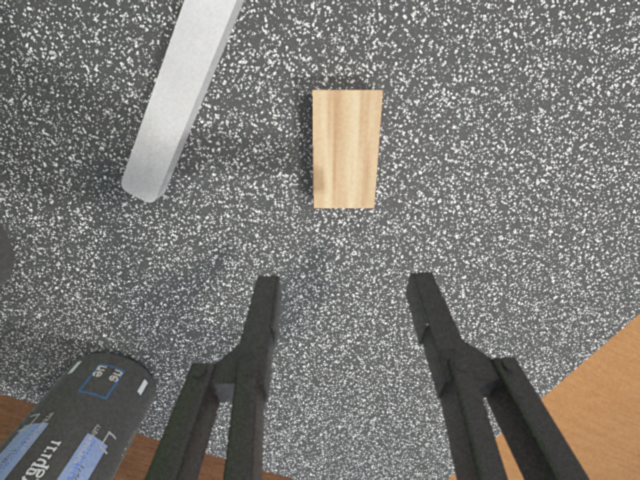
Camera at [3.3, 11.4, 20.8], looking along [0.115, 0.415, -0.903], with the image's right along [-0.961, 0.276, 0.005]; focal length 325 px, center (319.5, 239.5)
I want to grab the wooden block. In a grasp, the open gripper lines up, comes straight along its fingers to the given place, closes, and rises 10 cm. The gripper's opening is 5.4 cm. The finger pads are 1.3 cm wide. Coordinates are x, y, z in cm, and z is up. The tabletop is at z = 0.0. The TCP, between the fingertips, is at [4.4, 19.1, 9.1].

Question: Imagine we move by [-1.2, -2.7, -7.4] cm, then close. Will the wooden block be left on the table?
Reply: No
